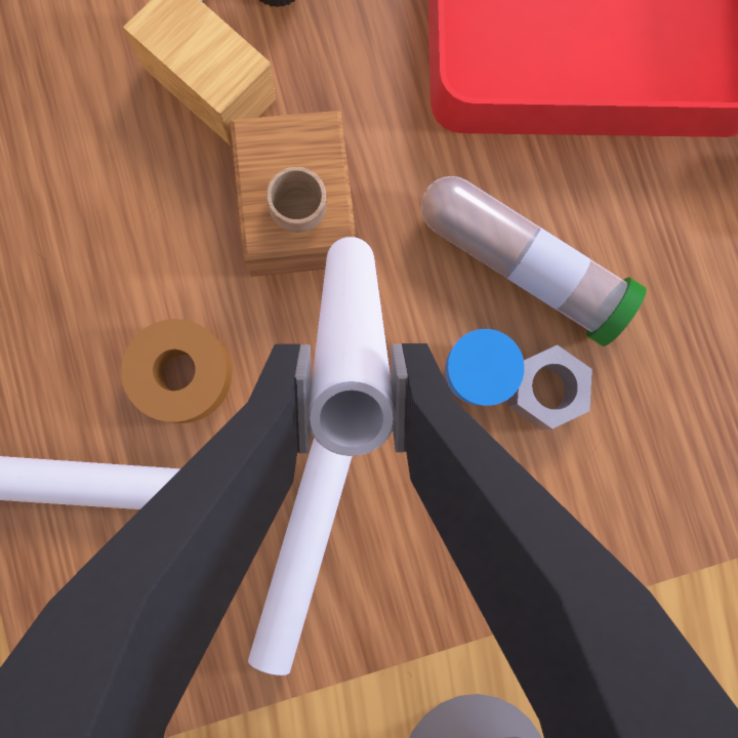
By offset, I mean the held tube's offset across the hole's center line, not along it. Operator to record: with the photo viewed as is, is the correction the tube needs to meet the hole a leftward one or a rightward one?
Leftward

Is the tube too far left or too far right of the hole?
right

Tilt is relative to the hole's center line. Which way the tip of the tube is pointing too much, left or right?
It points too much to the right.

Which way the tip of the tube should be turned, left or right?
It should be turned to the left.

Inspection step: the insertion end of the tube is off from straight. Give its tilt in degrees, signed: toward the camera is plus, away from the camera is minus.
-29°

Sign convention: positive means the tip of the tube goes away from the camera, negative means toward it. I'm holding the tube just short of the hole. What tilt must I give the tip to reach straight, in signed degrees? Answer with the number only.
-29

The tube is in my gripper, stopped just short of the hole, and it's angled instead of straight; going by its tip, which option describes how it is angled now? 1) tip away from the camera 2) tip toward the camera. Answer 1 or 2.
1

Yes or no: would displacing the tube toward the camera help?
No

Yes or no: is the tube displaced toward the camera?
Yes

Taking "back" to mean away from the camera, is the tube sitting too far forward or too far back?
too far forward
